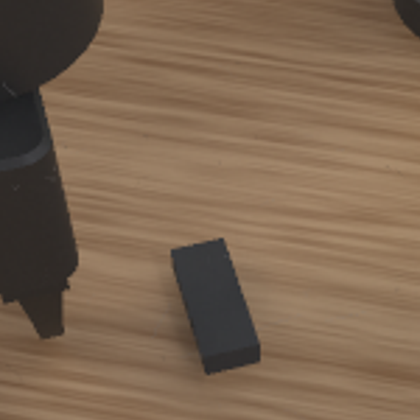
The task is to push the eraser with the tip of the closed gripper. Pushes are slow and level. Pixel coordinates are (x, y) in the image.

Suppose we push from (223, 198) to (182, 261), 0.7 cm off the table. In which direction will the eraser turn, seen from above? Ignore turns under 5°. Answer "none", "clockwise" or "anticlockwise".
anticlockwise
